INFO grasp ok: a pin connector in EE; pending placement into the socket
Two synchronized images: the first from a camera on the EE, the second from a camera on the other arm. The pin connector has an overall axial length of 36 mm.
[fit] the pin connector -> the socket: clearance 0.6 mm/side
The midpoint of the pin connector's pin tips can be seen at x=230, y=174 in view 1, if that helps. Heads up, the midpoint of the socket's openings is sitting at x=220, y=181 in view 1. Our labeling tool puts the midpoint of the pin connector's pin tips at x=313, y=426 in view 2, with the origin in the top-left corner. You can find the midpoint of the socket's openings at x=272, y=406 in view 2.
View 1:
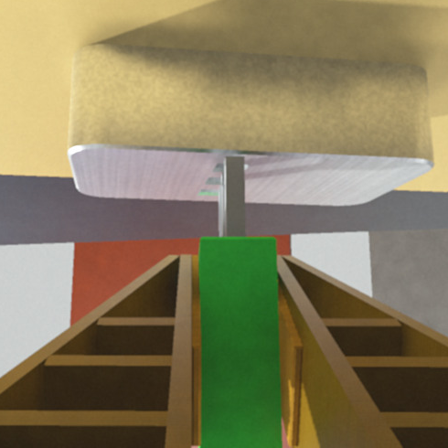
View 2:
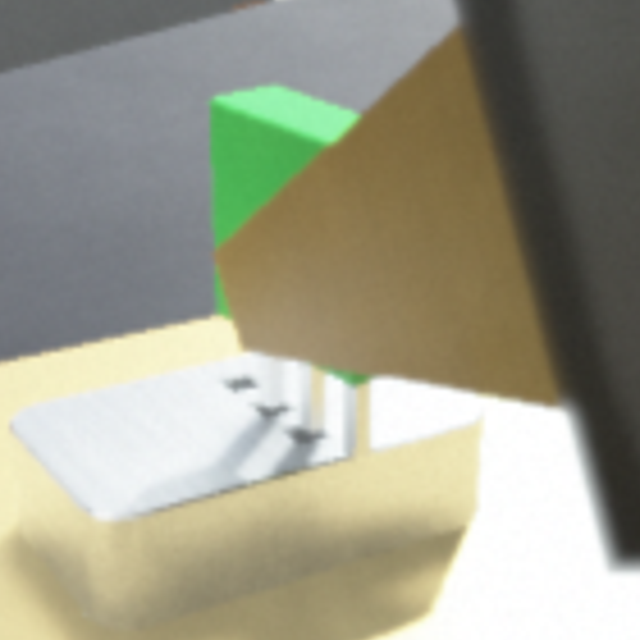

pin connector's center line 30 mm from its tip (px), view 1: x=232, y=396
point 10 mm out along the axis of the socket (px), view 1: x=220, y=244
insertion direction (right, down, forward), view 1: [0.01, -0.97, 0.22]
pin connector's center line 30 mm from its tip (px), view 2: x=312, y=175
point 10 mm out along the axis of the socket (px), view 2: x=272, y=330
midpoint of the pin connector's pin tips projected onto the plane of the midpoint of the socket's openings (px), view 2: x=313, y=435
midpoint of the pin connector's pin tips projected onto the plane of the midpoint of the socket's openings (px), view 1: x=230, y=166

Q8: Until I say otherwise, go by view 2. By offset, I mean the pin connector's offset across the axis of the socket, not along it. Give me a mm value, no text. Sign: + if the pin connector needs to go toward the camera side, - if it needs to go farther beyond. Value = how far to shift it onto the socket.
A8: -7.8

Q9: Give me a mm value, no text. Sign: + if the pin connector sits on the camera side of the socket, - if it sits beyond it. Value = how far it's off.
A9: 7.8

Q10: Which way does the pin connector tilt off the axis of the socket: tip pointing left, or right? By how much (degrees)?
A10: right, 0.3°

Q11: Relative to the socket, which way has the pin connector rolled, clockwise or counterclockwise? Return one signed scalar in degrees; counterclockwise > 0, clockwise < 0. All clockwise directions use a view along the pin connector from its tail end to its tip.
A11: +7.2

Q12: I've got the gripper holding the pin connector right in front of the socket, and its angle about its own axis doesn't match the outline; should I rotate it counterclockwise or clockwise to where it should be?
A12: Rotate it 7.2° clockwise.

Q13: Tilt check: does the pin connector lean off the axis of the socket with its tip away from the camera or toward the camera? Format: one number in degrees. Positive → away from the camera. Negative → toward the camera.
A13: +0.2
